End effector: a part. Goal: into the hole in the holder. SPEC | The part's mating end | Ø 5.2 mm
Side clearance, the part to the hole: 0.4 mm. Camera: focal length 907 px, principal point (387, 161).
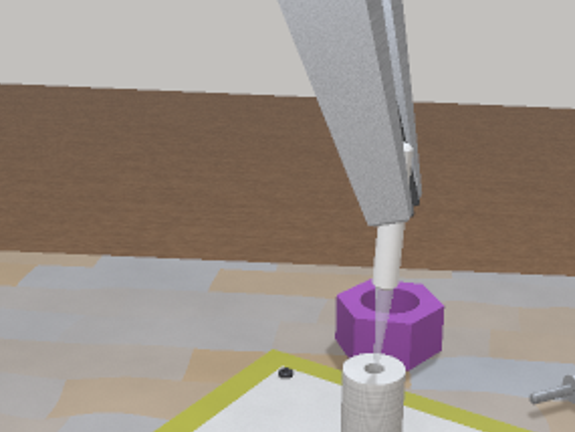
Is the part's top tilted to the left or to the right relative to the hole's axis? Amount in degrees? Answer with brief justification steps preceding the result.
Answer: Tip at (376, 365)
30 mm back along its center line: (386, 267)
If it were straight, that would be at (380, 268)
The difference has a component of 6.3 px to the right
At about 3.63 px/mm, that's 6.3 / 3.63 = 1.7 mm
Its top leans asin(1.7 / 30) = 3° that way, so its tip points to the left
Final answer: Right, 3 degrees

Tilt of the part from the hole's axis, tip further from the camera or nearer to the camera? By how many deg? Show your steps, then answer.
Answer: If it were straight, the part would be seen about 61° from end-on
It's seen about 63° from end-on
Its top leans 63 - 61 = 2° further from the camera, so its tip points nearer to the camera
Final answer: Nearer, 2 degrees

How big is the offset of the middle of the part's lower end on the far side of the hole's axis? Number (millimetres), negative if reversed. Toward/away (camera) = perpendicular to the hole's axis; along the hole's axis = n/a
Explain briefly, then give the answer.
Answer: Tip at (376, 365), hole at (374, 368)
Gap along the axis ≈ 1.8 mm
Pushed straight in, it lands at (376, 371)
Its miss has a component of 2.7 px nearer to the camera
Scale that way ≈ 1.76 px/mm
Offset = 2.7 / 1.76 = 1.5 mm
Final answer: -1.5

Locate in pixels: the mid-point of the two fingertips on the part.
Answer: (397, 213)

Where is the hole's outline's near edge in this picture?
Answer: (373, 373)

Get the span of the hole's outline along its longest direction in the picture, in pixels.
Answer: 21 px

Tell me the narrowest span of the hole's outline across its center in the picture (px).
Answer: 10 px

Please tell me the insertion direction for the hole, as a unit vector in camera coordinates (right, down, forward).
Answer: [-0.04, 0.96, 0.28]

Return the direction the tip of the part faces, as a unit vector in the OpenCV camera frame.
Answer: [-0.10, 0.96, 0.25]
